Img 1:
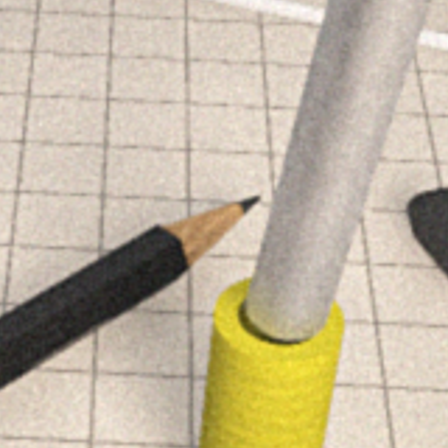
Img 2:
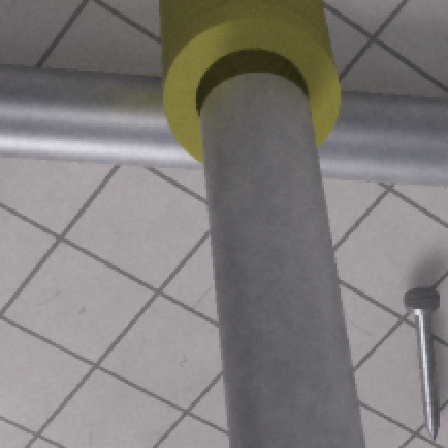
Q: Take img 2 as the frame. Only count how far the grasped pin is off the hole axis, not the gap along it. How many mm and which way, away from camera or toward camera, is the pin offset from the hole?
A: 1 mm away from the camera.
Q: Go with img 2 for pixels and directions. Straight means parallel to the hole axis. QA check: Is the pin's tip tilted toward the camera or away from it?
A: The tip is tilted 7.4° toward the camera.
